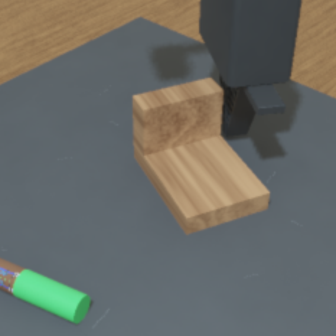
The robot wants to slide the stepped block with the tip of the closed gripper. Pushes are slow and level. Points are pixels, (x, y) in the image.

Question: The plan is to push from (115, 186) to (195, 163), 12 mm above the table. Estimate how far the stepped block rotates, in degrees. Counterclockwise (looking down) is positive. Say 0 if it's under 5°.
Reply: 11
